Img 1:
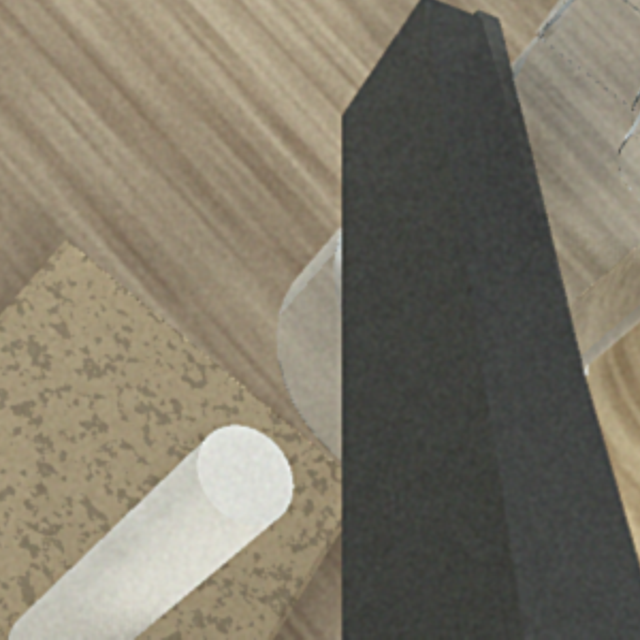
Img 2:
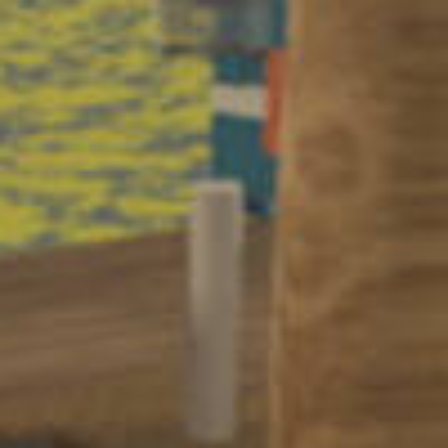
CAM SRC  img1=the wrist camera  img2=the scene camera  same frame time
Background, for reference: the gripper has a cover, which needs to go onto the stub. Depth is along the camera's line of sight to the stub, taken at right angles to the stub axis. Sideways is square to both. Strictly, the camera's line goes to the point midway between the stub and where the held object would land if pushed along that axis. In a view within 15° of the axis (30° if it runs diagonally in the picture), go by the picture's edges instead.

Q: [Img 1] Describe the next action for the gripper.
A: Tilt the cover's back end 2° farther from the camera, pivoting on its leading end. Move the cover 1.7 mm up in the image. Then push it straight on.

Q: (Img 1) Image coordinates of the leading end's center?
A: (399, 367)

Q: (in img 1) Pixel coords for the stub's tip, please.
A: (245, 474)

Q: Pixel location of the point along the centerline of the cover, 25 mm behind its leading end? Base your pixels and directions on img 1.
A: (577, 193)

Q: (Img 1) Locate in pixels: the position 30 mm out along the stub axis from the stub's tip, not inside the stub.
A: (430, 308)

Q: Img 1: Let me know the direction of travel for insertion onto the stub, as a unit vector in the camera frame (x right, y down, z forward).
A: [-0.40, 0.53, 0.75]

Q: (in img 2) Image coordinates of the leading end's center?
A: (211, 50)

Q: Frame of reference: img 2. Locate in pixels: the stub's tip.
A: (217, 185)

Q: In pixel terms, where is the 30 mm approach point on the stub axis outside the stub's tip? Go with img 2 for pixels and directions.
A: (222, 13)

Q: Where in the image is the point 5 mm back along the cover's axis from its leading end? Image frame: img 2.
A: (212, 21)

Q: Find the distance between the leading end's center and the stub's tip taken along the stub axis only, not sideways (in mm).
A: 23.8 mm

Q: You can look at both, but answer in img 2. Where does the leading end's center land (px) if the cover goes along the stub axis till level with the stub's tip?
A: (207, 186)

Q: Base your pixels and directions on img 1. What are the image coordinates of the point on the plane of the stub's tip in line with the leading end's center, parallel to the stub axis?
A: (255, 493)
